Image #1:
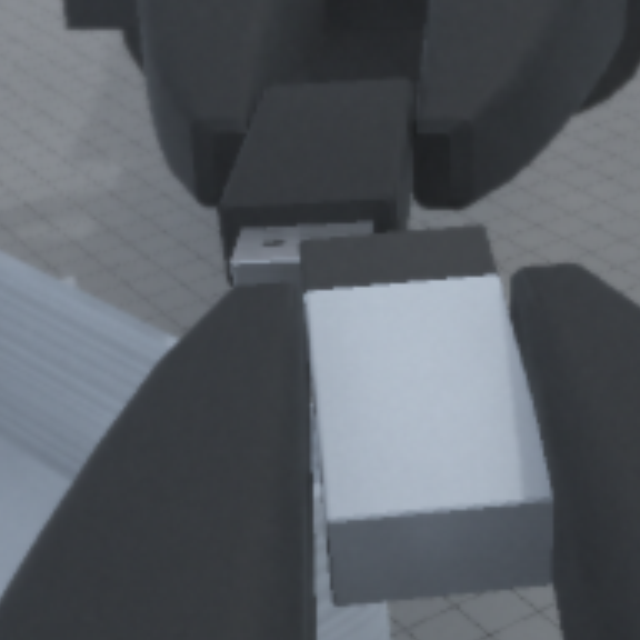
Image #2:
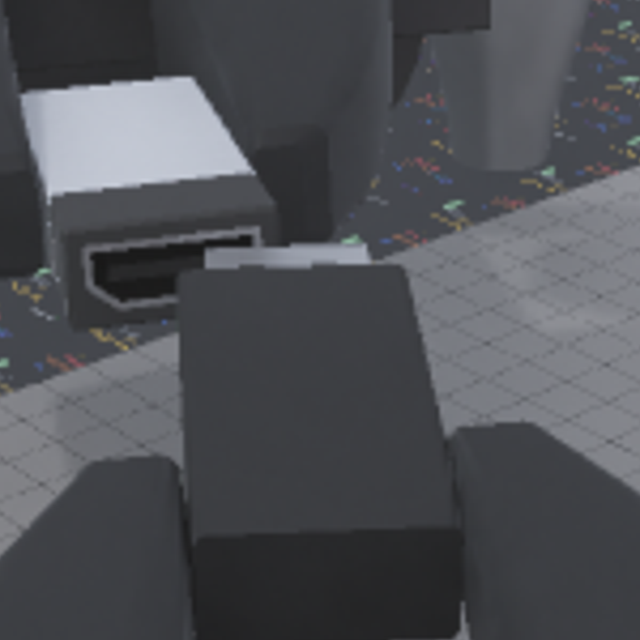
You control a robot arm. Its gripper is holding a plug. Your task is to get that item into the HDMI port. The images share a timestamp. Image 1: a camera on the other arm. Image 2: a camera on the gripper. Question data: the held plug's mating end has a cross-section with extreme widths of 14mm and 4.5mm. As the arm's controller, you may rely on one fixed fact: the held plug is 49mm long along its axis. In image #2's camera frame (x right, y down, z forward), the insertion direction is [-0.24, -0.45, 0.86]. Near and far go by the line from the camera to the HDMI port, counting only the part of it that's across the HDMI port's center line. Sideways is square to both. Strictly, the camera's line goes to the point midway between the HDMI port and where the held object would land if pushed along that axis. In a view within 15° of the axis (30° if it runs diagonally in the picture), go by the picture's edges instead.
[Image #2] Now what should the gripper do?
Tilt the plug's tail end 10.4 degrees right and 3.3 degrees toward the camera, pivoting on its tip. Turn it 2.0 degrees counterclockwise, as seen from its tail end. Shift the plug 8.5 mm left and 4.4 mm toward the camera. Then push it straight in.
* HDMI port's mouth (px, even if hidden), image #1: [394, 270]
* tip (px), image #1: [300, 278]
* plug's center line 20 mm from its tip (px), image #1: [319, 204]
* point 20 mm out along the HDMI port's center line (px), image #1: [377, 178]
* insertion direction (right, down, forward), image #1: [0.11, 0.58, -0.81]
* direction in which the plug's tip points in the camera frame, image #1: [-0.04, 0.48, -0.88]
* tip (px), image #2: [285, 268]
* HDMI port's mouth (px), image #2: [174, 269]
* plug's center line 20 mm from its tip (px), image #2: [300, 382]
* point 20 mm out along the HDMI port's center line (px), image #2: [214, 352]
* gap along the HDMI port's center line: 1.1 mm
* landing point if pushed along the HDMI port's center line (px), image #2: [282, 264]
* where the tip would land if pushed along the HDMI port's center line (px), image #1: [301, 284]
